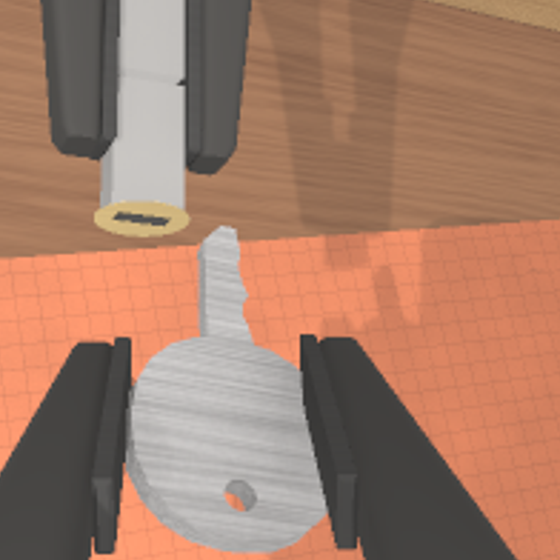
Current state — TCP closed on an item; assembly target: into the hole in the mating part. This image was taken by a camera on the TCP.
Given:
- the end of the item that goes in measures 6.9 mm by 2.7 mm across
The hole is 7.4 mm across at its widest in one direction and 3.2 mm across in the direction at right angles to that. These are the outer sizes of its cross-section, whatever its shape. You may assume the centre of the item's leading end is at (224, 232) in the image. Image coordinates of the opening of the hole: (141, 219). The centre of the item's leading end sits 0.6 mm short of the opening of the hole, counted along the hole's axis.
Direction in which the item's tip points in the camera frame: [-0.01, -0.77, 0.64]
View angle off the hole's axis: 68°
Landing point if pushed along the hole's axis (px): (224, 229)
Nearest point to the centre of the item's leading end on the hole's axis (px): (141, 223)
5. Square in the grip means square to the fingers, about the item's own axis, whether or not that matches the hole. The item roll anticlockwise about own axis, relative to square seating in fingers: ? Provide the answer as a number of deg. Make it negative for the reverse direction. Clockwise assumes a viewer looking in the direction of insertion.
-20
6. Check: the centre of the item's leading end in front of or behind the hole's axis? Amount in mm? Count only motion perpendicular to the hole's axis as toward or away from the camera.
3.6 mm behind
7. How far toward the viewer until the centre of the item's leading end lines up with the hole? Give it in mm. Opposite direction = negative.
3.6
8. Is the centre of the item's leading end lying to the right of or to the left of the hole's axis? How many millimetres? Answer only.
11.2 mm right
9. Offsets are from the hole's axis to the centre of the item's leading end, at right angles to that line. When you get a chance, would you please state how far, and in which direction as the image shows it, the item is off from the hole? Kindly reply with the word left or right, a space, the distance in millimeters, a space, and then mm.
right 11.2 mm
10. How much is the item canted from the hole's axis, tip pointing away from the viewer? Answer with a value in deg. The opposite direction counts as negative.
17
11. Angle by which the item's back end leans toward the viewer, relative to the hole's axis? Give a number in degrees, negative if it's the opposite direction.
17
